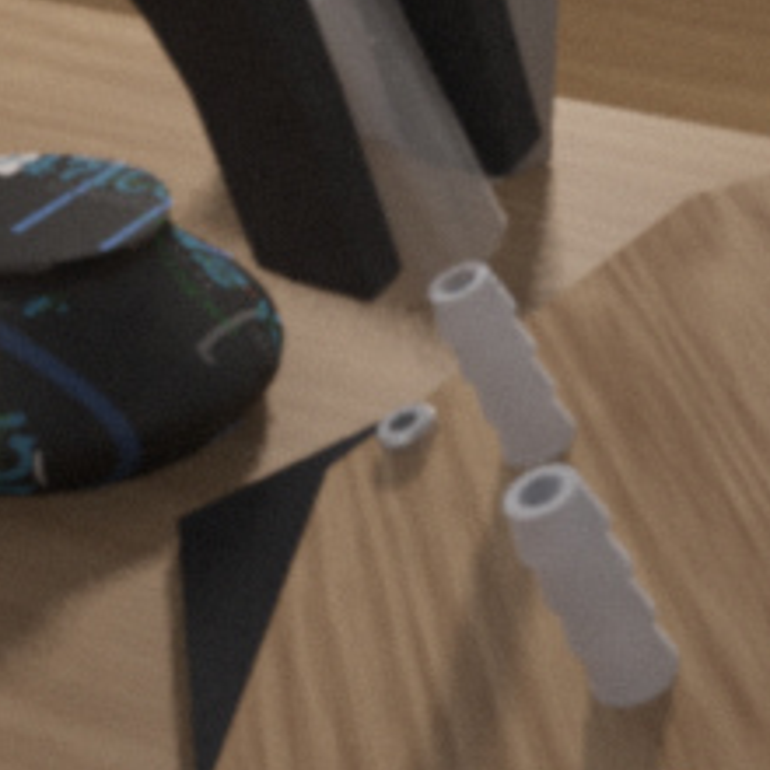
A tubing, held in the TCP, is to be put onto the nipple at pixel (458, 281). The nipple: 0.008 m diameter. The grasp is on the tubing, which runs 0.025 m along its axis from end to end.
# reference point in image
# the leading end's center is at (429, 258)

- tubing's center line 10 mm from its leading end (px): (375, 156)
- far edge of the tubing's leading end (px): (413, 227)
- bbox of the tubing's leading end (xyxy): [352, 208, 507, 310]
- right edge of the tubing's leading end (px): (505, 218)
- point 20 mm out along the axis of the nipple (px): (370, 109)
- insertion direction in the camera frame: [0.42, 0.79, 0.46]
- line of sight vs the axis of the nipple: 63 degrees
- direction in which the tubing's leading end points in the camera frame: [0.43, 0.79, 0.44]
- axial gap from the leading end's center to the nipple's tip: 16.7 mm
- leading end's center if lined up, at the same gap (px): (385, 139)
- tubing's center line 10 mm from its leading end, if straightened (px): (377, 156)
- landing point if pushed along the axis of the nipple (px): (510, 414)
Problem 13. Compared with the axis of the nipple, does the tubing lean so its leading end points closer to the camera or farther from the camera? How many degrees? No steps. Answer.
closer, 1 degree
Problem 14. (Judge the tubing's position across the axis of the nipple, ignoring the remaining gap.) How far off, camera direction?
26.4 mm too close to the camera.
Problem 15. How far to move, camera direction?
26.4 mm away from the camera.
